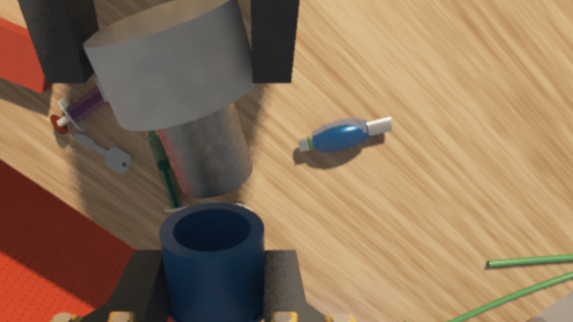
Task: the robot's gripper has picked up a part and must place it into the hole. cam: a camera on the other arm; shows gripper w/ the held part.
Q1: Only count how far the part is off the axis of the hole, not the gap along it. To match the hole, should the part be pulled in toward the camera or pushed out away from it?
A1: Pulled in
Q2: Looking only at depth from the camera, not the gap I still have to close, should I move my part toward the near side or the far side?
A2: Toward the near side.
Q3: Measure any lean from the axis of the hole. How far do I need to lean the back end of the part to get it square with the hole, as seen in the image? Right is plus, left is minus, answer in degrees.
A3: 15°
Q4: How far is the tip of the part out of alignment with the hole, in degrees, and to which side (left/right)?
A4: 15 degrees, right
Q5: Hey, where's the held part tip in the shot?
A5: (218, 179)
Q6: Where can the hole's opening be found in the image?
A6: (212, 229)
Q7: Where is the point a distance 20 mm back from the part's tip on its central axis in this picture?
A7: (195, 117)
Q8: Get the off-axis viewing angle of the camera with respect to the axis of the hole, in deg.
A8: 57°
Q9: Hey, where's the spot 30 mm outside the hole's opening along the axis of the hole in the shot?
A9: (203, 132)
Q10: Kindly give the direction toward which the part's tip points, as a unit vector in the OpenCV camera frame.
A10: [0.26, 0.74, 0.62]
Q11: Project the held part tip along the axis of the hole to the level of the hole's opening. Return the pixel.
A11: (220, 205)
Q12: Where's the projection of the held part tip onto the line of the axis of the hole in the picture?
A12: (209, 201)
